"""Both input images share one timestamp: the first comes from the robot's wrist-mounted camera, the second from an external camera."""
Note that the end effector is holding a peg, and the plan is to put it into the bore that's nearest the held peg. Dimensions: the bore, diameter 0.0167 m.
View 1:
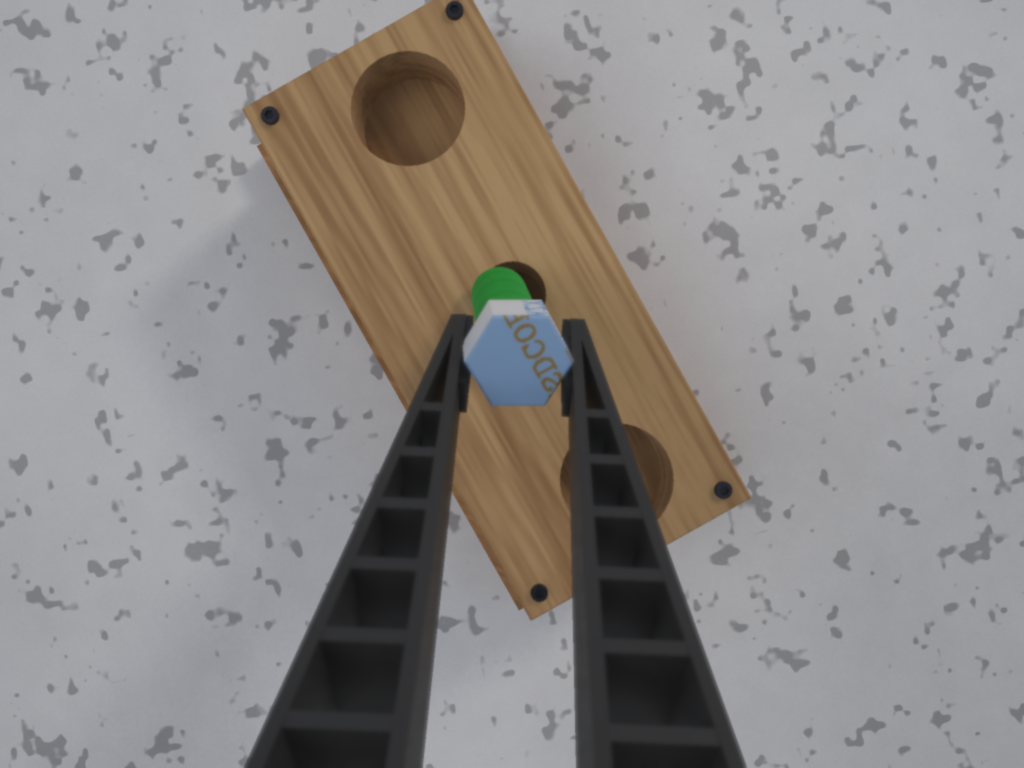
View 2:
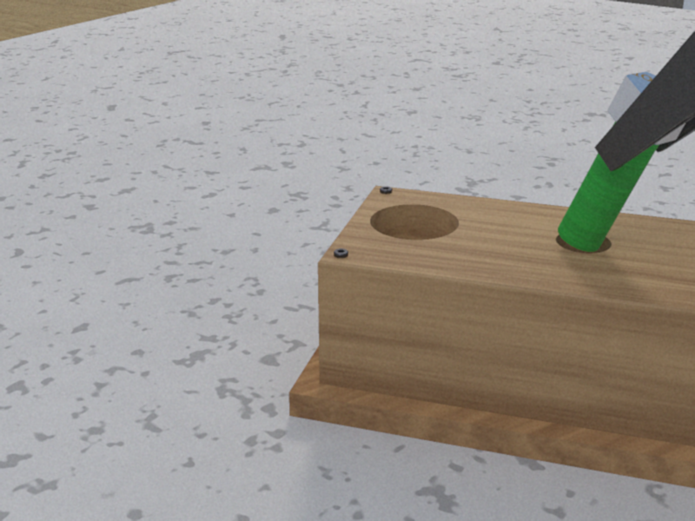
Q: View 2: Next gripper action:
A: Swing the peg's rear end 19 deg left and 6 deg to the far side, pivoting on its lower end. Move the peg 1.6 mm right and 2.9 mm to the far side. Then slide it straight in.
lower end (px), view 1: (499,294)
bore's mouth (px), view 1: (512,294)
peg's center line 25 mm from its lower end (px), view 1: (507,322)
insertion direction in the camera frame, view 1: [0.00, -0.02, 1.00]
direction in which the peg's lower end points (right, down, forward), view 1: [-0.09, -0.35, 0.93]
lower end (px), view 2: (578,237)
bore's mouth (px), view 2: (583,241)
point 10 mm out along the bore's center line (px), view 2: (587,211)
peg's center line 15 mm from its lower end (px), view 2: (600,197)
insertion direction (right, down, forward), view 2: [0.00, 0.90, 0.44]
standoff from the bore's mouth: 2.5 mm
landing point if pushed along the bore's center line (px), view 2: (577,244)
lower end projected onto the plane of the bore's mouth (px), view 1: (499,295)
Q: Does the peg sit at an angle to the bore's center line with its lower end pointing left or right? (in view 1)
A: left
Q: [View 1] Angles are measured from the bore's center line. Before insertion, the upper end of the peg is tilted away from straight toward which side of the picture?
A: Right
